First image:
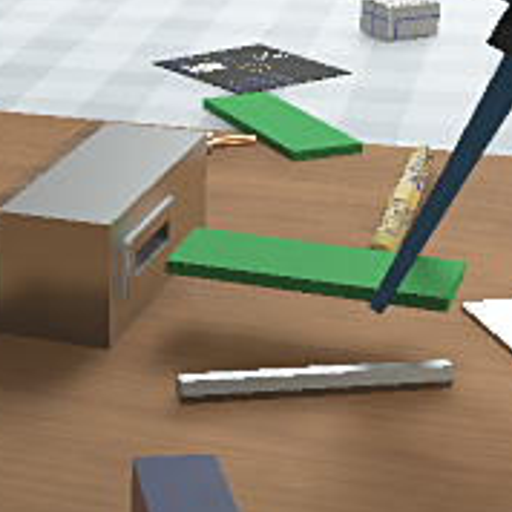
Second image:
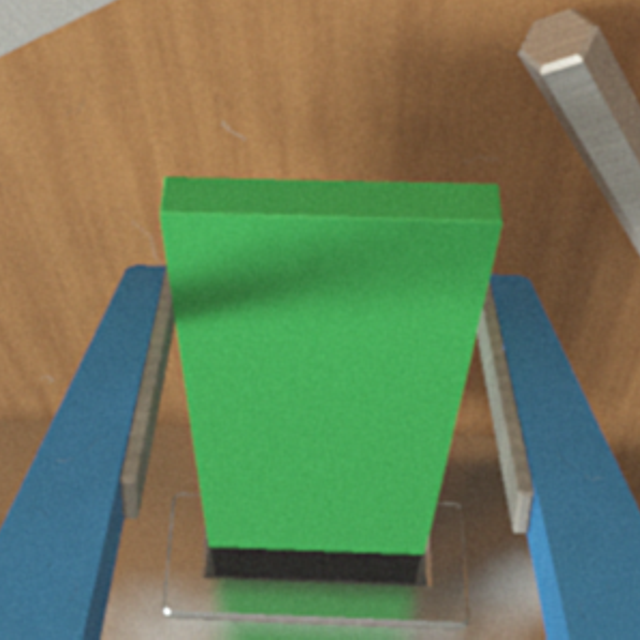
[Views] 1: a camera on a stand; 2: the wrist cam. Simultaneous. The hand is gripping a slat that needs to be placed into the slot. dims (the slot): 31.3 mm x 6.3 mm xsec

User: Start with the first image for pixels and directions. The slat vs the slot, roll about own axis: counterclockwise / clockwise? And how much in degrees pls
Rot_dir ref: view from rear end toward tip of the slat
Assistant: 0 degrees
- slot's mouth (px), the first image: (152, 246)
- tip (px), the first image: (180, 249)
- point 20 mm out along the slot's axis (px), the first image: (219, 255)
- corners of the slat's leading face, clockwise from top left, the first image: (195, 227), (194, 240), (164, 273), (165, 259)
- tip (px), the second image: (316, 535)
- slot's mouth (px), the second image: (316, 556)
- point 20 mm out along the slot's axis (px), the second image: (318, 501)
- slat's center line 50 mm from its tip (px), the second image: (323, 358)
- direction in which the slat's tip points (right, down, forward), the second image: [0.02, 0.63, 0.77]
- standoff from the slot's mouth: 8.4 mm
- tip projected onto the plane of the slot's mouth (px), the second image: (315, 557)
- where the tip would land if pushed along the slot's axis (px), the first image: (152, 246)
